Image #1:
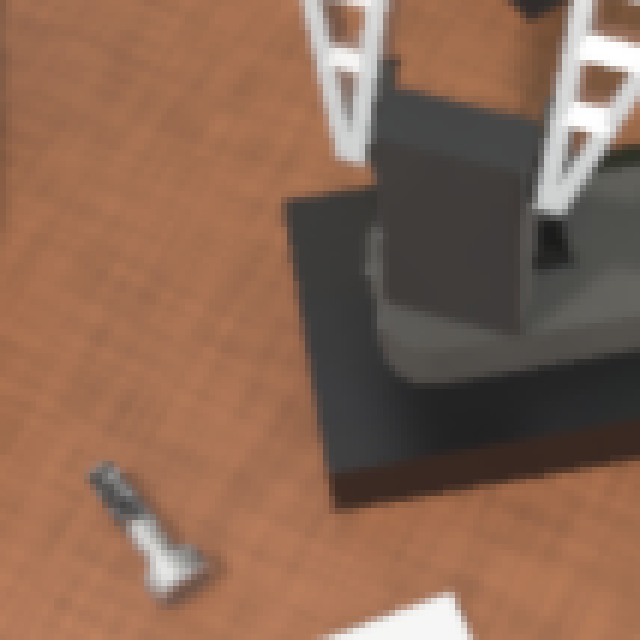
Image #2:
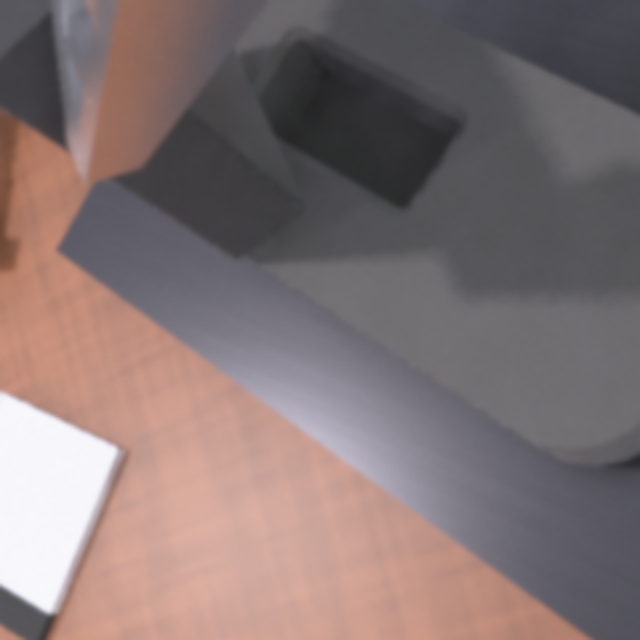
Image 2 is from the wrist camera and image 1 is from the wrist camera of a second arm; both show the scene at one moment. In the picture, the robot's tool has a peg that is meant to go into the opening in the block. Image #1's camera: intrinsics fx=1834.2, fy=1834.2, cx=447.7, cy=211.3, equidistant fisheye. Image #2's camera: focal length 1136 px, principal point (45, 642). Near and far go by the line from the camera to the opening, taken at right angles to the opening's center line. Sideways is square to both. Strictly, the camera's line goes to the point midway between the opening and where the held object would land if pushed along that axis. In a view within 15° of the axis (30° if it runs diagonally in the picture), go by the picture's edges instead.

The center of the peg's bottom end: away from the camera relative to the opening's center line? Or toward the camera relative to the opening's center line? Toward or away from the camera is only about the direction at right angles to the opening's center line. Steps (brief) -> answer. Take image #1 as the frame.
Image #1: leading end at (458, 295), opening at (500, 249)
Image #2: leading end at (232, 151), opening at (345, 118)
Let g be the gap along the axis, d the offset away from image #1's camera, and s the offset to the right in image #1
s ≈ -6.7 mm
In image #1 it looks -7.3 mm out along the axis: 0.52 g + 0.85 d + 0.02 s = -7.3
In image #2 it looks -10.2 mm across the axis (right is positive): 1.0 d + 0.06 s = -10.2
Solving: g = 2.2 mm, d = -9.8 mm
Answer: Toward
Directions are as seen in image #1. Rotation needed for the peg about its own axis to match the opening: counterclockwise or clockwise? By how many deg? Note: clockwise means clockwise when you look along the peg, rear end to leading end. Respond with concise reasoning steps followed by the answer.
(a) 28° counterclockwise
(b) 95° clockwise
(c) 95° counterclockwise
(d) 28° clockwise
Across its leading end, its midline runs from (391, 277) to (525, 312)
Matched to the opening, that would run from (389, 306) to (526, 283)
So it's rolled about 28° clockwise
Answer: a
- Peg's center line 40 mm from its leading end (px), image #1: (454, 151)
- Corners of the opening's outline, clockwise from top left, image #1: (427, 236), (561, 213), (573, 262), (437, 285)
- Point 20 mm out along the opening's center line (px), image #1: (500, 180)
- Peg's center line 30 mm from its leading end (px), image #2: (79, 26)
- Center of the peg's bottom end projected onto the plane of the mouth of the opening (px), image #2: (240, 158)
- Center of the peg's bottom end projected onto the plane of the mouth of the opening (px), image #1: (458, 301)
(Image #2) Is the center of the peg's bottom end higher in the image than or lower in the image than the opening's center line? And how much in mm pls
Lower, 9.7 mm
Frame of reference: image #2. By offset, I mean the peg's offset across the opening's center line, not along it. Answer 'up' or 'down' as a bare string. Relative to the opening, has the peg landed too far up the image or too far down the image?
down
